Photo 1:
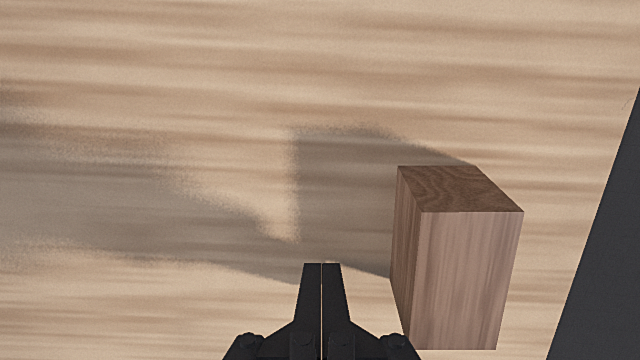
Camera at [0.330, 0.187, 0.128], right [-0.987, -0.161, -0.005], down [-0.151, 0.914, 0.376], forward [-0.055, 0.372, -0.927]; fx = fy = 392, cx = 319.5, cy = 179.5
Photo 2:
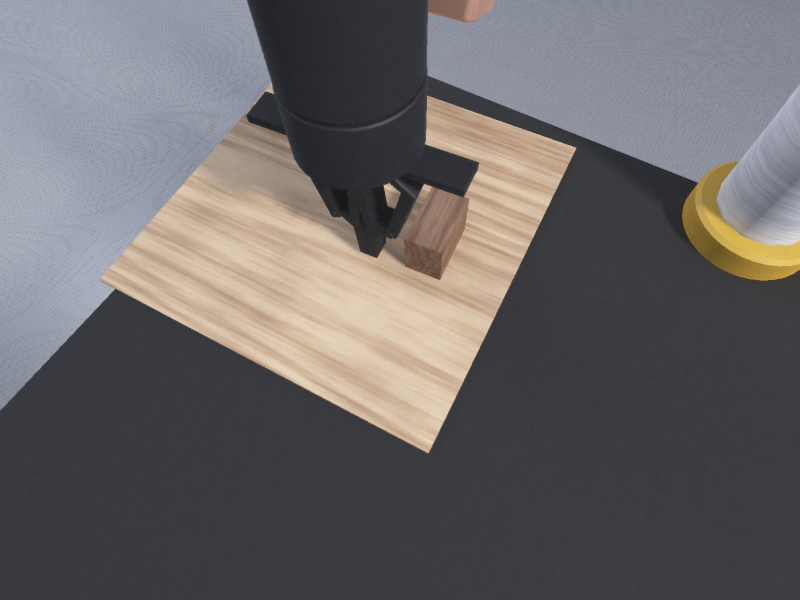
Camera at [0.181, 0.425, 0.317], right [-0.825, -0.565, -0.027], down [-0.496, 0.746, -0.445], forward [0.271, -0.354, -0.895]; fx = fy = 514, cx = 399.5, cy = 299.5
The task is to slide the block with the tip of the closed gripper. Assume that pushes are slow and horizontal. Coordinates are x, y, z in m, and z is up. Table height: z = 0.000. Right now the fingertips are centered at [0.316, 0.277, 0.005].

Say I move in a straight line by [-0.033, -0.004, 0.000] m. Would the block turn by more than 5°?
Yes
